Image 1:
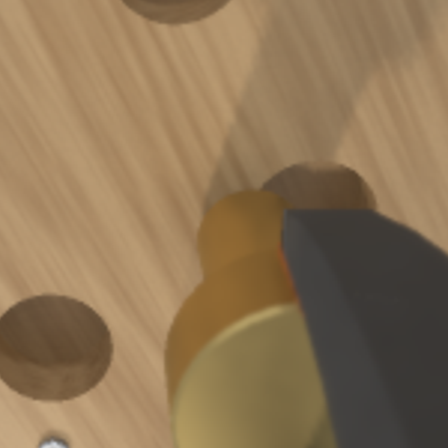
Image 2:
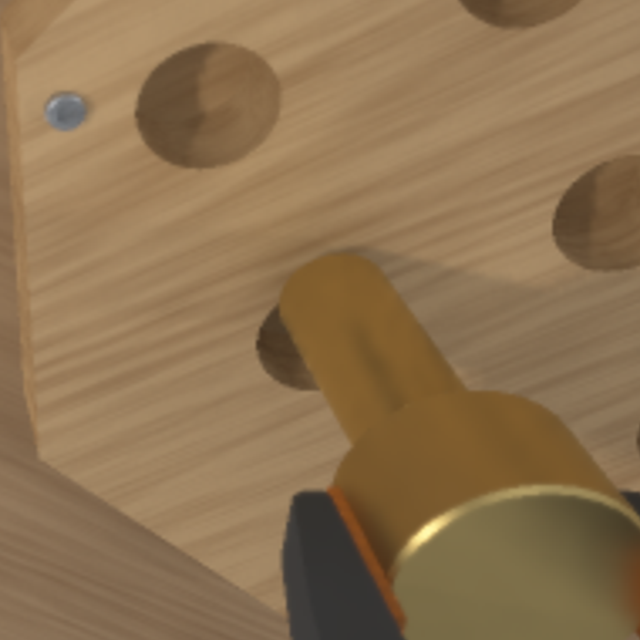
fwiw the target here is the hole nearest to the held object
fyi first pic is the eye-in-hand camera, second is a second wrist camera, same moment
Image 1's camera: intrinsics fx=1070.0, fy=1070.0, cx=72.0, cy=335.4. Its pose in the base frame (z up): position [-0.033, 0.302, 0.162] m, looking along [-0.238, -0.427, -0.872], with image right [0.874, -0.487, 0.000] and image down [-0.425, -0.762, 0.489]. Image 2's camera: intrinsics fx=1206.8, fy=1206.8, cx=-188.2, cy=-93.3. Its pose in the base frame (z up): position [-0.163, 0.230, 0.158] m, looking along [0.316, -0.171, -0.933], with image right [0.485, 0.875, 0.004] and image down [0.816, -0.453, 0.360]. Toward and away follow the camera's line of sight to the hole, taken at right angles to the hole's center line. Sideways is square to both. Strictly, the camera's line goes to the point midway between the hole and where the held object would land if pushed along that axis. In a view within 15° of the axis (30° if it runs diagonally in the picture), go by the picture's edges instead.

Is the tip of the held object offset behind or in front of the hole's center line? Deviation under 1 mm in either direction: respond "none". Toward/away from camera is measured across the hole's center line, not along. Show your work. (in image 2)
Image 2: tip at [330, 293], hole at [323, 338]
Image 1: tip at [248, 235], hole at [311, 223]
Let g be the gap along the axis, d the offset away from image 2's camera, and s the offset to the right in image 2
s ≈ 3.7 mm
In image 2 it looks -4.4 mm out along the axis: 0.71 g + 0.7 d - 0.01 s = -4.4
In image 1 it looks -8.0 mm across the axis (right is positive): 1.0 d - 0.06 s = -8.0
Solving: g = 1.5 mm, d = -7.8 mm
So: in front
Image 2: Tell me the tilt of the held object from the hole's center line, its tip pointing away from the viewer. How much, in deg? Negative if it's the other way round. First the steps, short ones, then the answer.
If it were straight, the held object would be seen about 44° from end-on
It's seen about 43° from end-on
Its tail end leans 44 - 43 = 1° toward the viewer, so its tip points away from the viewer
So: +1
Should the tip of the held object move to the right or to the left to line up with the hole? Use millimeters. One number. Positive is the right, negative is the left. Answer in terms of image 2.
-3.7
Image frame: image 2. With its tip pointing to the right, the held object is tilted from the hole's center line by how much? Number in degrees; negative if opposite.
-1
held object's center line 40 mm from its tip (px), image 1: [297, 397]
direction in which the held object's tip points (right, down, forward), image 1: [0.02, -0.49, 0.87]
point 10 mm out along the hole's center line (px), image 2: [355, 394]
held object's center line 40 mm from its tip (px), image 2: [496, 556]
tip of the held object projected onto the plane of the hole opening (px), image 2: [325, 285]
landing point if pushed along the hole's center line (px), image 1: [247, 230]
